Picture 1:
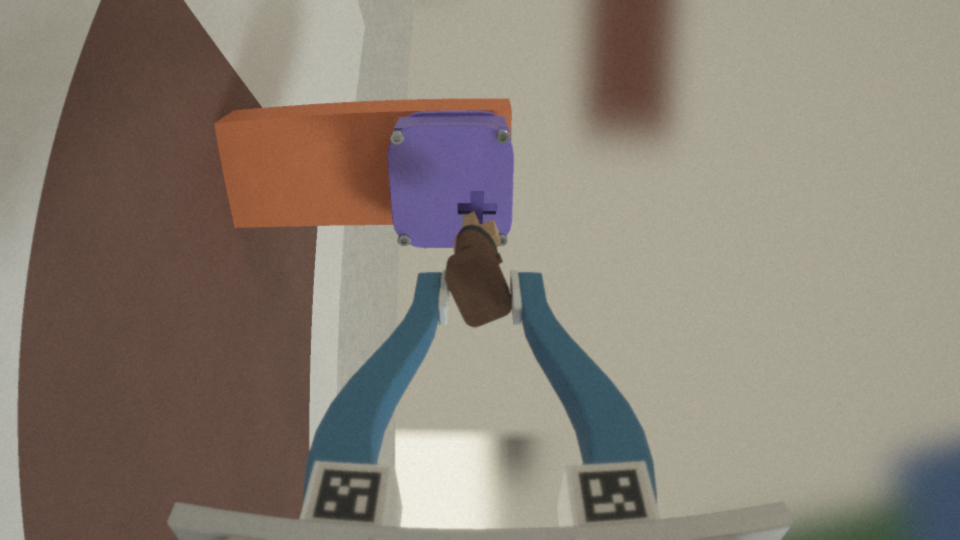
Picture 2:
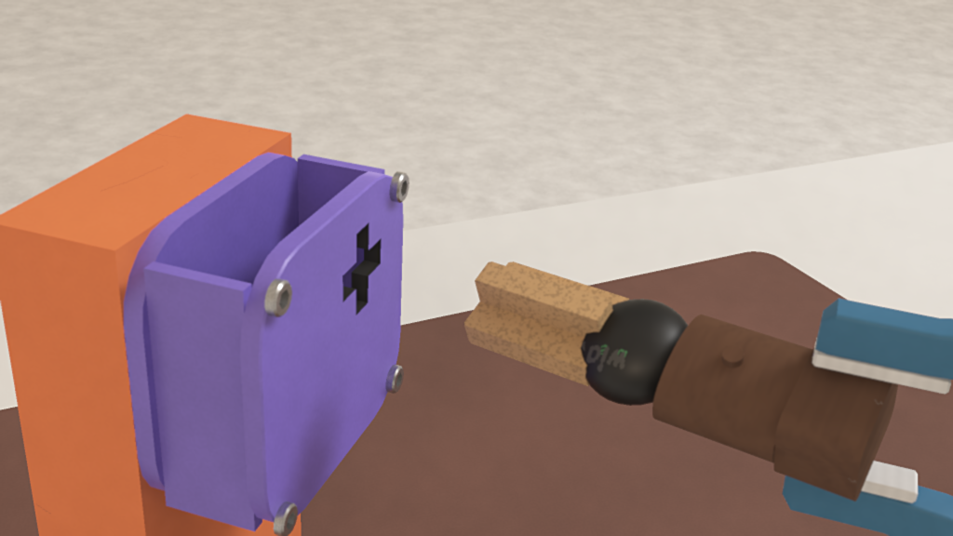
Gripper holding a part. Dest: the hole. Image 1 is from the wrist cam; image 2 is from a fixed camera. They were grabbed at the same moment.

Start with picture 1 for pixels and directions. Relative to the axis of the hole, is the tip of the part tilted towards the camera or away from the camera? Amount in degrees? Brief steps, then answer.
Tip at (476, 232)
50 mm back along its center line: (477, 265)
If it were straight, that would be at (475, 294)
The difference has a component of 27.0 px towards the camera
At about 2.32 px/mm, that's 27.0 / 2.32 = 11.6 mm
Its tail end leans asin(11.6 / 50) = 13° that way, so its tip points away from the camera
Final answer: away, 13°
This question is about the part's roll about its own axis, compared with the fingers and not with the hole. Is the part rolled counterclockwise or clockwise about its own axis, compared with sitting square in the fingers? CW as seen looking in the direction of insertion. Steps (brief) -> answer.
Across its tip, its midline runs from (458, 239) to (494, 224)
Square in the fingers, that would run from (457, 232) to (496, 231)
So it's rolled about 23° counterclockwise
Final answer: counterclockwise
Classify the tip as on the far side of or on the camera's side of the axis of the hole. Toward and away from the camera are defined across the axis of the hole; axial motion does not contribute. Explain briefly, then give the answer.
Picture 1: tip at (476, 232), hole at (476, 208)
Picture 2: tip at (488, 300), hole at (362, 269)
Let g be the gap along the axis, d the offset away from picture 1's camera, and s the offset to the right in picture 1
s ≈ 0.0 mm
In picture 1 it looks 10.5 mm out along the axis: 0.42 g + 0.91 d = 10.5
In picture 2 it looks 26.1 mm out along the axis: 0.93 g + 0.32 d - 0.18 s = 26.1
Solving: g = 28.6 mm, d = -1.7 mm
Final answer: camera's side
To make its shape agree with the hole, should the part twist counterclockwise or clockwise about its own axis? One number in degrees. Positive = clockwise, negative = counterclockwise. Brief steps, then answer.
Across its tip, its midline runs from (458, 239) to (494, 224)
Matched to the hole, that would run from (457, 232) to (496, 231)
So it's rolled about 23° counterclockwise
Final answer: 23
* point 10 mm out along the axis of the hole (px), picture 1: (476, 217)
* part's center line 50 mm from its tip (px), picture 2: (722, 380)
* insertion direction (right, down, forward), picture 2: [-0.94, -0.20, 0.27]
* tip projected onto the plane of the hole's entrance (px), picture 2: (359, 272)
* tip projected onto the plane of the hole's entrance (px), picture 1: (477, 205)
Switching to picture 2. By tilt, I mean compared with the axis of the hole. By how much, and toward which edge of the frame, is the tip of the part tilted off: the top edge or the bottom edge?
6° toward the top edge
